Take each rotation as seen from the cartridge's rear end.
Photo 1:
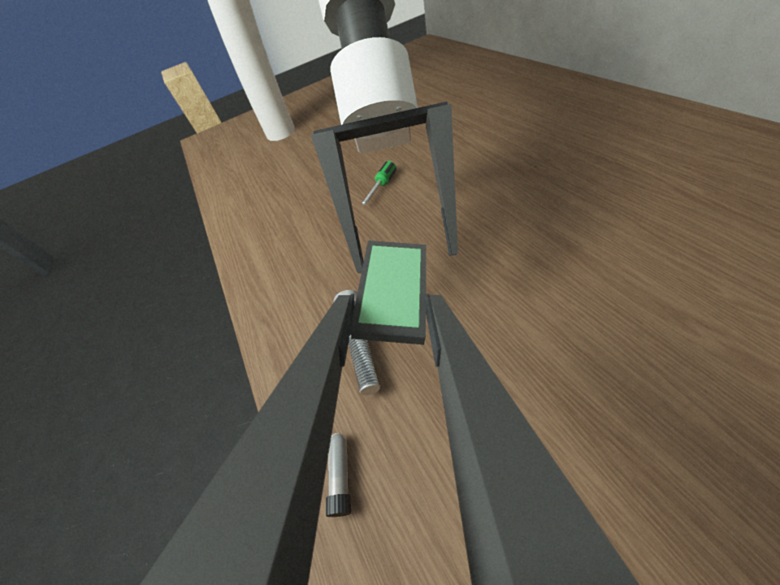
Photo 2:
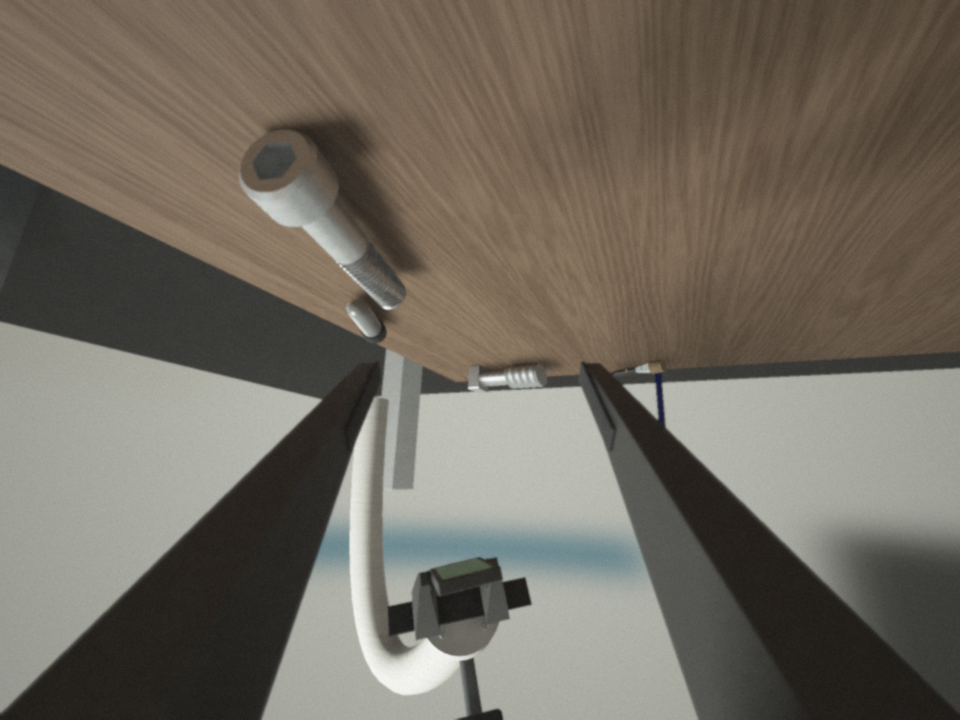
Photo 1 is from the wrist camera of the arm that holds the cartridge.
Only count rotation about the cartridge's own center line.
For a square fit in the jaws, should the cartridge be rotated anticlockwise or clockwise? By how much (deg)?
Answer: anticlockwise, 2°
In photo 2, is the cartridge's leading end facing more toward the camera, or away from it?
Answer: toward
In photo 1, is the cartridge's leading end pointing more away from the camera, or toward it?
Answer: away
